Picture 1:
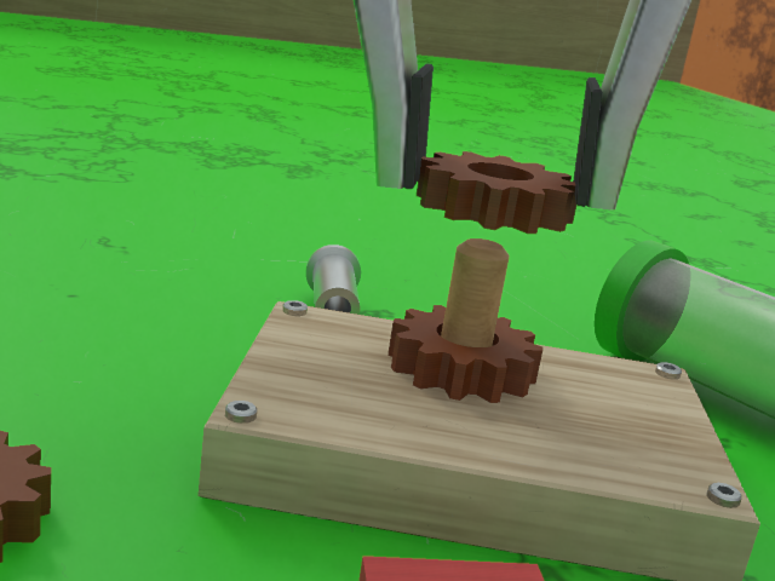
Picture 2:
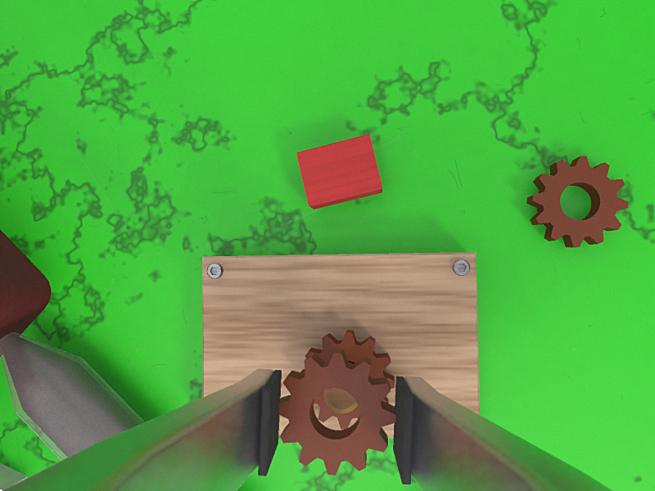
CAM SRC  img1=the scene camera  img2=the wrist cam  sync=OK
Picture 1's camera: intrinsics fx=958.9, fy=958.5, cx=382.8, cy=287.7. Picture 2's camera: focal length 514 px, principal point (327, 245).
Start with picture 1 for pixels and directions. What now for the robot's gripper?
It's lined up and straight, so guide it straight on.
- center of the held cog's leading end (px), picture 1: (493, 208)
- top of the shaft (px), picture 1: (484, 244)
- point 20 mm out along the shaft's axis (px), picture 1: (501, 152)
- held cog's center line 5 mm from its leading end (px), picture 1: (498, 186)
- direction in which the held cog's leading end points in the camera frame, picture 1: [-0.14, 0.93, 0.34]
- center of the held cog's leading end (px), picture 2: (337, 405)
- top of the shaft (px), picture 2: (341, 396)
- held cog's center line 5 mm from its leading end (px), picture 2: (335, 410)
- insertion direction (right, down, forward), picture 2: [0.11, 0.04, 0.99]
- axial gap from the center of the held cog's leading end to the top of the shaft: 7.8 mm
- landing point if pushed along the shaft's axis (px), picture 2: (339, 398)
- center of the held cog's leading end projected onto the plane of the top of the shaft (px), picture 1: (487, 243)
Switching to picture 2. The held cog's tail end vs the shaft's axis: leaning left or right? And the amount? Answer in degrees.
0 degrees
